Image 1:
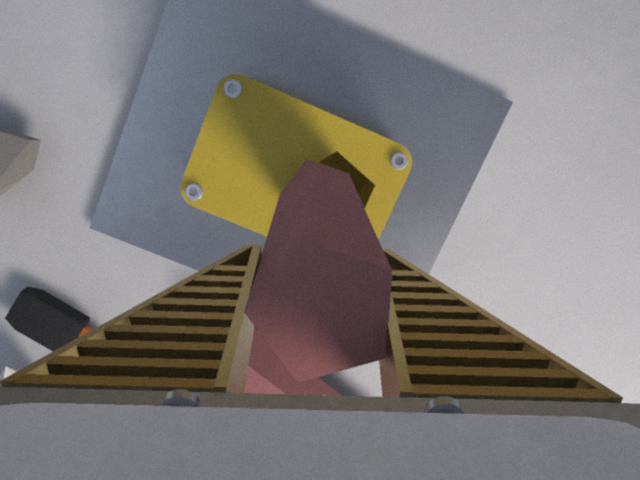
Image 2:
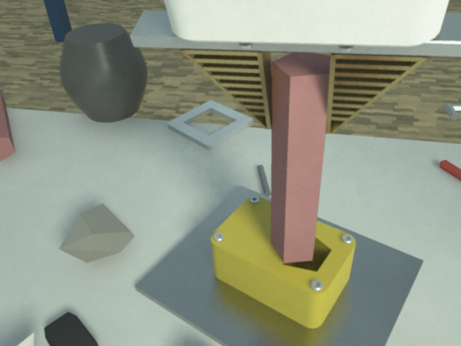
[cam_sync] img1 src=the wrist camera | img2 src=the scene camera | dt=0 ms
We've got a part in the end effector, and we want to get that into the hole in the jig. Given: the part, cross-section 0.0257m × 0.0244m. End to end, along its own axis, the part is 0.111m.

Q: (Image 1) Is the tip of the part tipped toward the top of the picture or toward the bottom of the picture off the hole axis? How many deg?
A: Up, 1°

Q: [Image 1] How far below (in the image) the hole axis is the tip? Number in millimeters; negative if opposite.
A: -0.4

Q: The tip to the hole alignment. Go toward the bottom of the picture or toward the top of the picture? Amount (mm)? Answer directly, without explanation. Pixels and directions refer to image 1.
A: Down, 0.4 mm

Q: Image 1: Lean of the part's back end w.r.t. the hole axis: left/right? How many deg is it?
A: 0°

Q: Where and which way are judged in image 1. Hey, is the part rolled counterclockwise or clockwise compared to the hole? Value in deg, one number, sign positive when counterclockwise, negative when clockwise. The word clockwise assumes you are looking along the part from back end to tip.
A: 21

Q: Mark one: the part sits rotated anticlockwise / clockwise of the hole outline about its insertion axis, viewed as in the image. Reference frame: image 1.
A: anticlockwise
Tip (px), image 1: (317, 194)
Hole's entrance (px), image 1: (332, 194)
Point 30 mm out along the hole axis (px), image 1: (336, 210)
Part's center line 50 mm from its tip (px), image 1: (319, 227)
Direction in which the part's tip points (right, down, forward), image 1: [-0.02, -0.25, 0.97]
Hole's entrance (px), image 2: (303, 251)
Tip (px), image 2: (294, 246)
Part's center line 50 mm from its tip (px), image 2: (298, 178)
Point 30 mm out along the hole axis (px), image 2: (307, 212)
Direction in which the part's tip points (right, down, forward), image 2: [0.05, 0.78, 0.62]
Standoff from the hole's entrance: 2.1 mm
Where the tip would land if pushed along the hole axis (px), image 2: (294, 249)
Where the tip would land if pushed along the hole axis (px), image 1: (317, 193)

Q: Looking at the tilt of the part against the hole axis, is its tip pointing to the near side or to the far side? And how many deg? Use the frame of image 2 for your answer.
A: Far side, 1°
